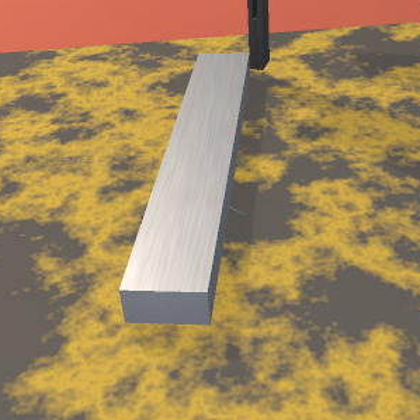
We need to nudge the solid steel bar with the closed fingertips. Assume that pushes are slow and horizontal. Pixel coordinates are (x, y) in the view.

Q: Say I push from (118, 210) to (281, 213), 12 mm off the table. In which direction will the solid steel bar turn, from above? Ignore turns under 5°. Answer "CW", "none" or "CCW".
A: CCW
